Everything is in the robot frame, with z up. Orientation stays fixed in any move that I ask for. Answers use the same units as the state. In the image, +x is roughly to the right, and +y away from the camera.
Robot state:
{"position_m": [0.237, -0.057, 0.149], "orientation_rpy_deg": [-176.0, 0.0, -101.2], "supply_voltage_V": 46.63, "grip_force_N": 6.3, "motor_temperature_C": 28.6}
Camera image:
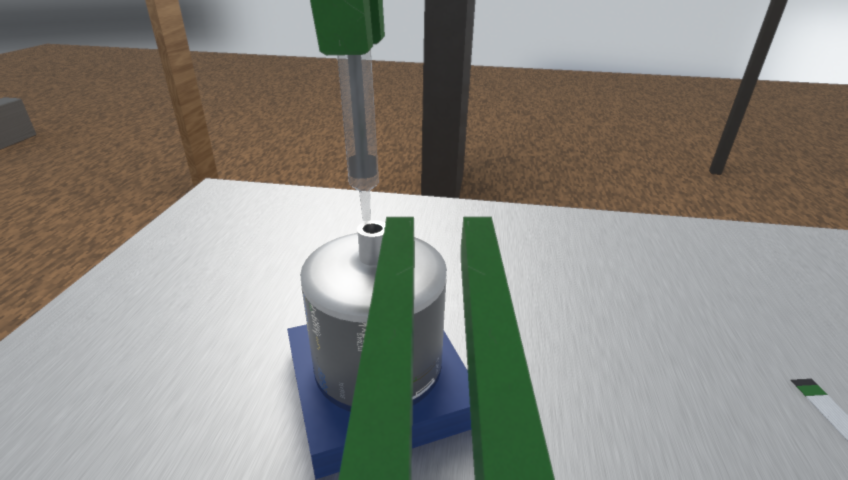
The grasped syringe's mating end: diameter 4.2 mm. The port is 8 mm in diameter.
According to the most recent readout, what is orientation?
[-176.0, 0.0, -101.2]

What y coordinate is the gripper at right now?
-0.057 m

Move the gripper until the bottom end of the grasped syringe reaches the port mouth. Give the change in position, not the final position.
[0.002, -0.005, -0.001]
